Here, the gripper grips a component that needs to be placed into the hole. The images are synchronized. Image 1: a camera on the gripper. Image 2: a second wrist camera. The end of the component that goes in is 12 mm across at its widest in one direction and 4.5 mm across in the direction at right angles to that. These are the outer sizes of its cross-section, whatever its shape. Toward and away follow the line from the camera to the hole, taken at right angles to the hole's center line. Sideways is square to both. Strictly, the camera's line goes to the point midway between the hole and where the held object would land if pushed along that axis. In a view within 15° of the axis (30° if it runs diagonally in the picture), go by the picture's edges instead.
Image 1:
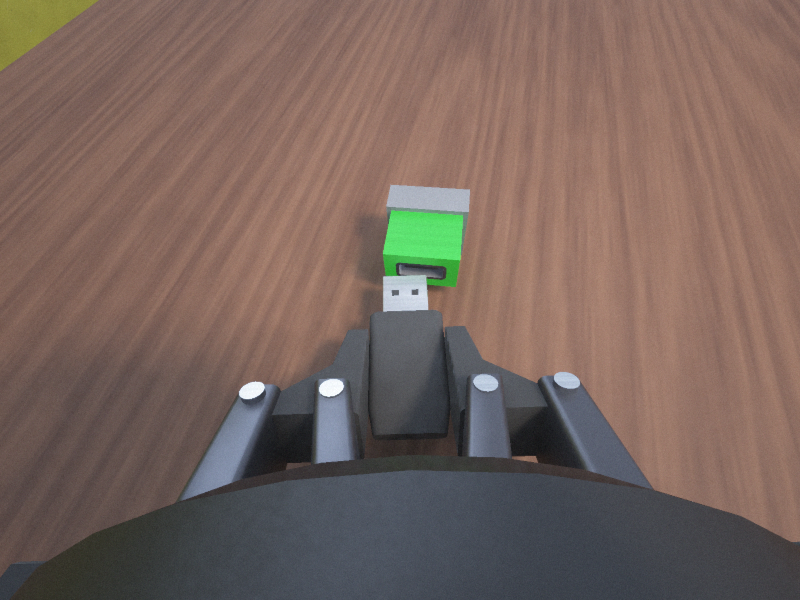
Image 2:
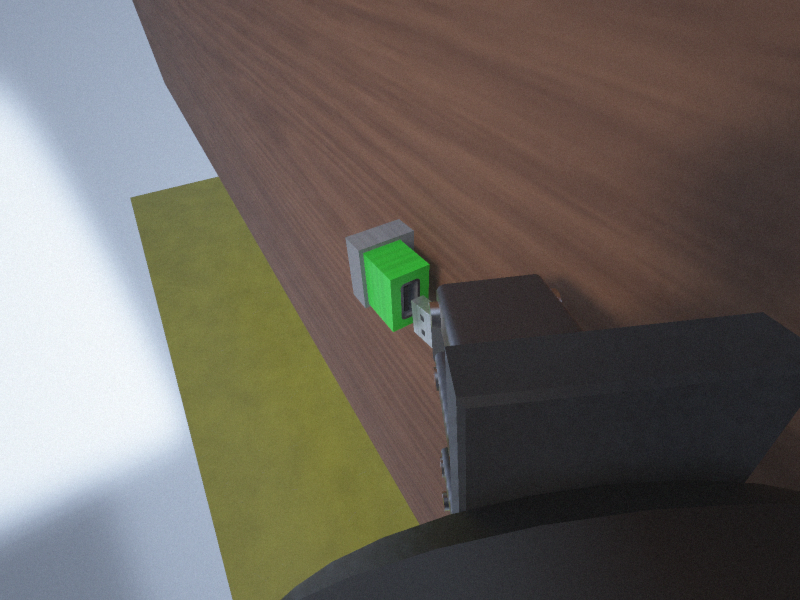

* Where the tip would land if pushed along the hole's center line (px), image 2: [413, 308]
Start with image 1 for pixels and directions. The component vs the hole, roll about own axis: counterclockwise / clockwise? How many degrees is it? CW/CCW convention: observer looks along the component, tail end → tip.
1° clockwise
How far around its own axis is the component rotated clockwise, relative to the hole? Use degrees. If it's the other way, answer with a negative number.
1
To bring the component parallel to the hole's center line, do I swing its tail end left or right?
Left
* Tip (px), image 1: [404, 279]
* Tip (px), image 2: [418, 313]
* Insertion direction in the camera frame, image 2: [-0.53, -0.55, 0.64]
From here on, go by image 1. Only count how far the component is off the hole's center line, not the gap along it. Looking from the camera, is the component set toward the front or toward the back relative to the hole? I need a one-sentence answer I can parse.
It is set toward the back.
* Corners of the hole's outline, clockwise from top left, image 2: [403, 286], [417, 280], [417, 311], [404, 317]
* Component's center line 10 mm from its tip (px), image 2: [437, 329]
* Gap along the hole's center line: 2.6 mm
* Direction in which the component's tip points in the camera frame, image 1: [-0.02, -0.86, 0.52]
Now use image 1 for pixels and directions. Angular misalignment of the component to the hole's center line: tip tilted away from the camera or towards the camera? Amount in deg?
1° away
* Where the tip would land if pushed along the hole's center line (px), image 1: [405, 272]
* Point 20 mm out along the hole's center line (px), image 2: [452, 341]
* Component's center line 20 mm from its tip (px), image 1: [406, 344]
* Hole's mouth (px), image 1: [421, 271]
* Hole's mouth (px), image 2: [410, 299]
